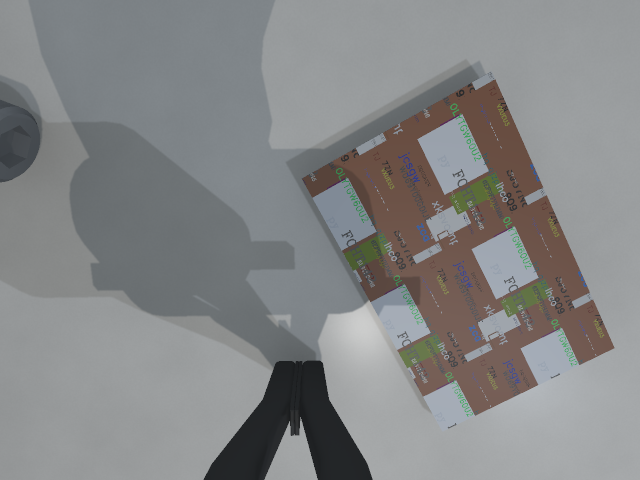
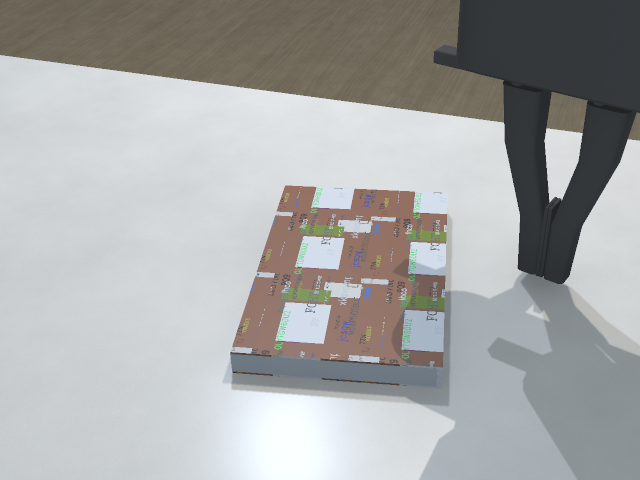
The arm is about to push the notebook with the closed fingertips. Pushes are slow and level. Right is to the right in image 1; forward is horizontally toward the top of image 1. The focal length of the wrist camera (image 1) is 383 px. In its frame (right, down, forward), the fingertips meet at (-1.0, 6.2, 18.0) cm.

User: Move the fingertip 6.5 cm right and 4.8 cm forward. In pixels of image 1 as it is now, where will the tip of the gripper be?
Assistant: (442, 272)

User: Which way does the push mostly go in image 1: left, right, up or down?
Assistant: right

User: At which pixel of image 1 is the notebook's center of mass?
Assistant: (460, 263)

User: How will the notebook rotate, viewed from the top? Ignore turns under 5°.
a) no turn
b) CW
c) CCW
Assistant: a
